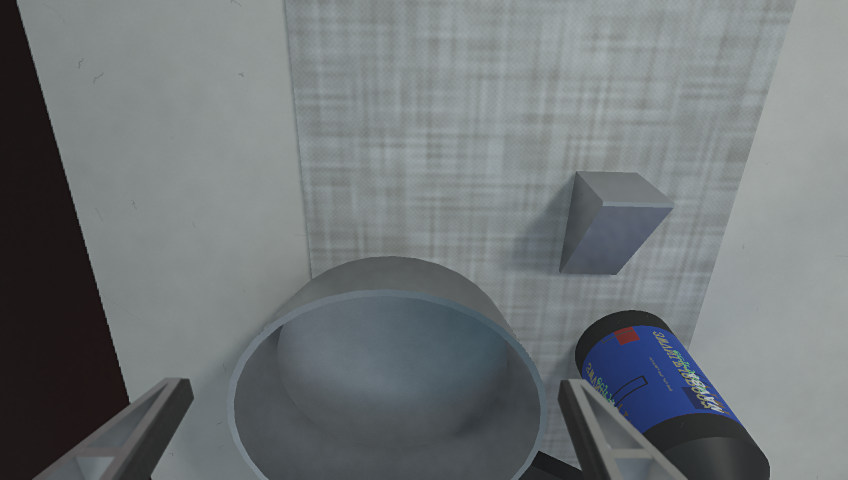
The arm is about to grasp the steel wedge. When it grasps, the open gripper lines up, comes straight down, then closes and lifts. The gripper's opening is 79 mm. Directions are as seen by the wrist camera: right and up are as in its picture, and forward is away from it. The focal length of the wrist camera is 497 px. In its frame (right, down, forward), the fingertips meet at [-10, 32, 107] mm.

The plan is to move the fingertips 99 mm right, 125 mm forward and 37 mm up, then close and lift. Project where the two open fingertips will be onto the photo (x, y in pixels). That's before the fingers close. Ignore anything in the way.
[530, 228] and [698, 229]

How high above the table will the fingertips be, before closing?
25 mm

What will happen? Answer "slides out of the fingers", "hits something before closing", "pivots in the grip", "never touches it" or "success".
success

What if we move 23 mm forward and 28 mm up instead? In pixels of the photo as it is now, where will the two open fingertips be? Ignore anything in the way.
[233, 255] and [535, 257]
